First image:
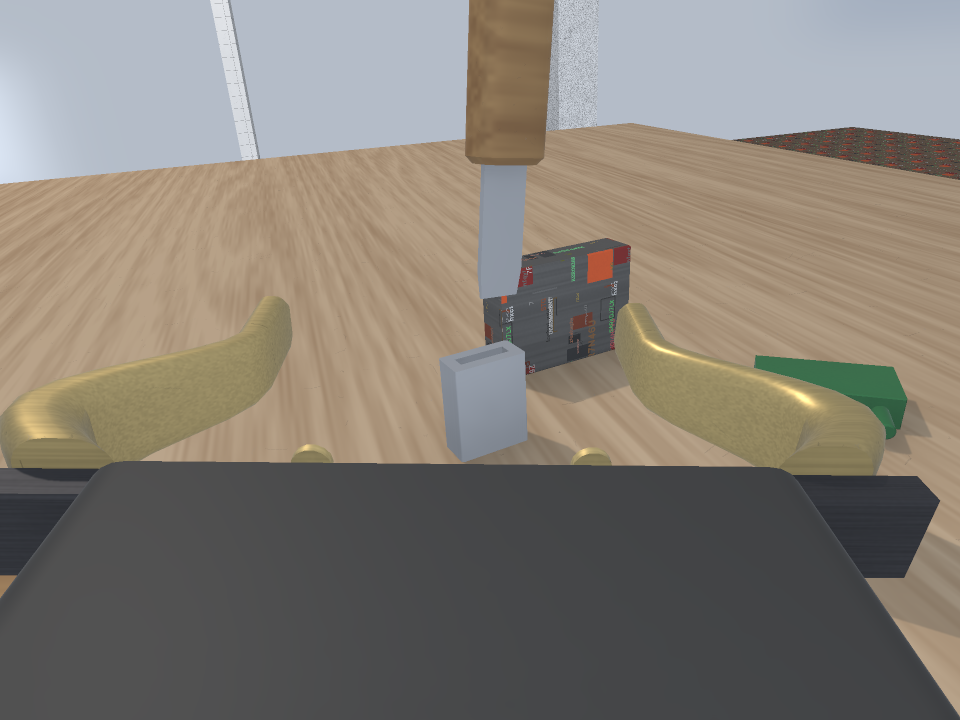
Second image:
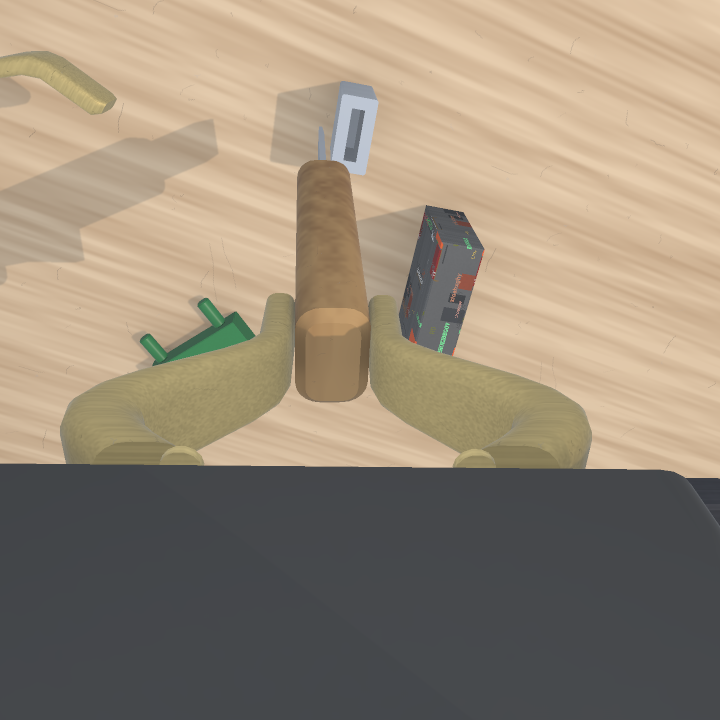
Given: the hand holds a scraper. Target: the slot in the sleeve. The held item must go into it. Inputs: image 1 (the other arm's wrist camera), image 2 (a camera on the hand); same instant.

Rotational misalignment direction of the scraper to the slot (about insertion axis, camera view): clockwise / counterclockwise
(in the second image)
counterclockwise
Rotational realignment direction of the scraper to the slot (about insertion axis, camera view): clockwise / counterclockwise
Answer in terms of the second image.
clockwise
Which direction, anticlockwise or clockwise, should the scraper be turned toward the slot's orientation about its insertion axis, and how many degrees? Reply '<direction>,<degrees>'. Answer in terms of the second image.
clockwise,7.9
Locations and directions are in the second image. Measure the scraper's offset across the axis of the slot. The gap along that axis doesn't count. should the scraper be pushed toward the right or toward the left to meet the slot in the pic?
toward the right
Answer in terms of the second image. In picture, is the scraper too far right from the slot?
No
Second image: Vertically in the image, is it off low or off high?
High
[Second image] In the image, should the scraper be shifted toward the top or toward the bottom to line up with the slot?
Toward the bottom
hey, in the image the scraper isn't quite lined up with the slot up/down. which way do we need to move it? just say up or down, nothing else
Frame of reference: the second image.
down
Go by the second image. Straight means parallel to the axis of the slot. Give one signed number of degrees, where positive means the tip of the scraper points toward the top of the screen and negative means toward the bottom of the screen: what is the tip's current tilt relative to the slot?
7.9
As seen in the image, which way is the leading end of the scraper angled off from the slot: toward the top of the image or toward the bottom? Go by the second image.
top
